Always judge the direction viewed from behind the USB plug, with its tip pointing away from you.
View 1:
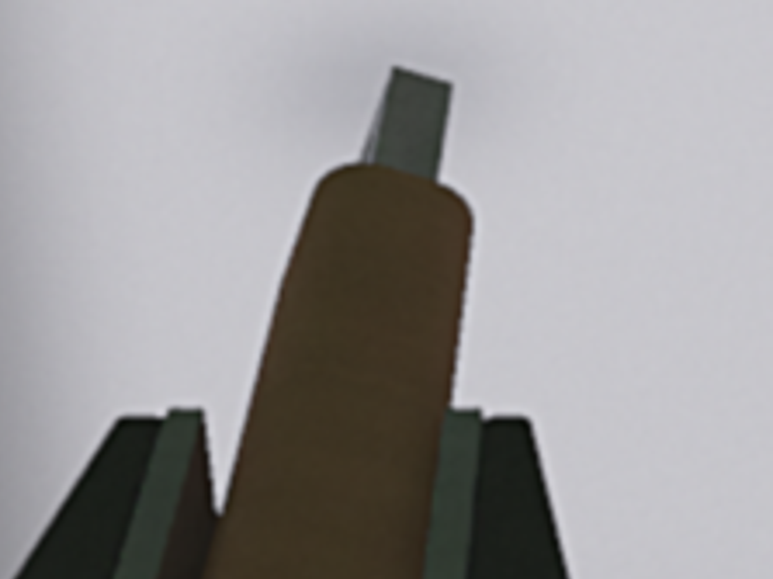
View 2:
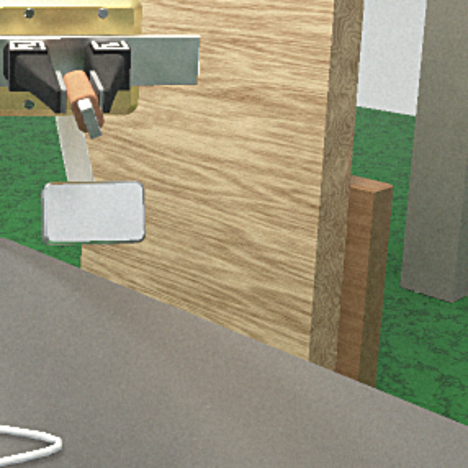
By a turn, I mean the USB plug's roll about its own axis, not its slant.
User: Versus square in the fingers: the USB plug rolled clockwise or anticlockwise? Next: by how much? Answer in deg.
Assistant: 20 degrees clockwise
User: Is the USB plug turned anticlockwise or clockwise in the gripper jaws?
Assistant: clockwise
